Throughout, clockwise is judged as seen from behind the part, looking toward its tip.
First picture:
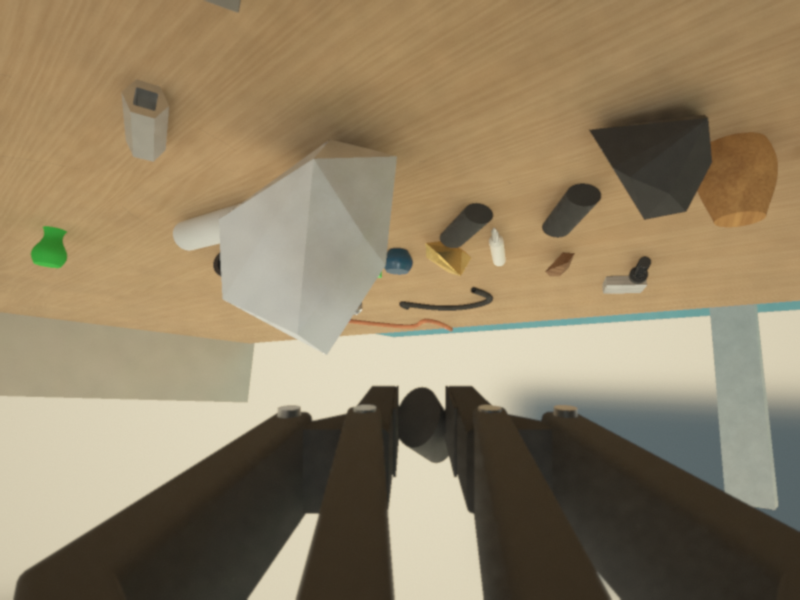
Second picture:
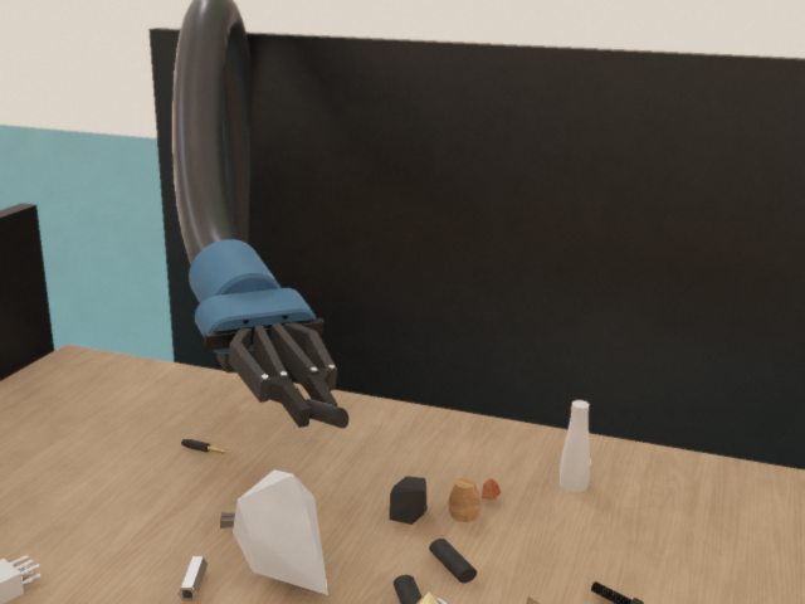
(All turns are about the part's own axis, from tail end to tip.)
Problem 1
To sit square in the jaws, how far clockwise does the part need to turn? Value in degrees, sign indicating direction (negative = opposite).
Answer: -17
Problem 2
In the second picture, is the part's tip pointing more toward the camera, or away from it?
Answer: toward
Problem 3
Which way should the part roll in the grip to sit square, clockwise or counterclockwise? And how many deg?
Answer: counterclockwise, 17°
